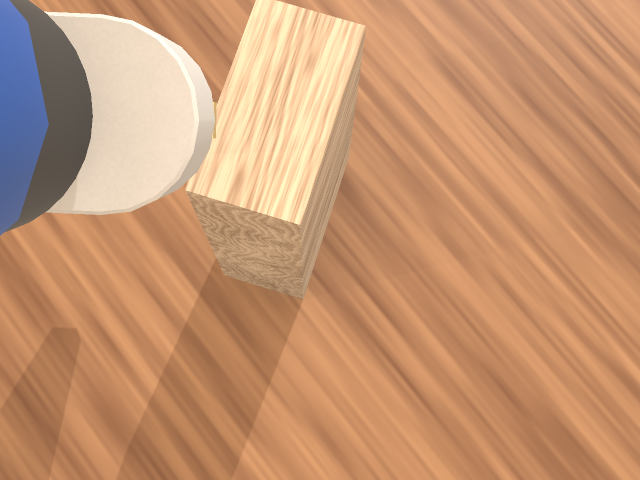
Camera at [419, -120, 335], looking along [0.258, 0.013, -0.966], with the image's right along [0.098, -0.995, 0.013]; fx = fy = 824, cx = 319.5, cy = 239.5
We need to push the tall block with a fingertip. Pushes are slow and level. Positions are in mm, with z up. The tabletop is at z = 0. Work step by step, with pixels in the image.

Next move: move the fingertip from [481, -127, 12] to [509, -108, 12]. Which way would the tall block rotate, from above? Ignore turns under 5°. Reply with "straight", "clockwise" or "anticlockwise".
Center of mass: [283, 170]
Path: [342, 301] to [302, 231]
Looking along the push, its line passes 1 mm right of the center of mass.
The fingertip meets that side 44° from head-on, so it slides along it, and the force ends up left of the center of mass.
That turns it clockwise.
Answer: clockwise
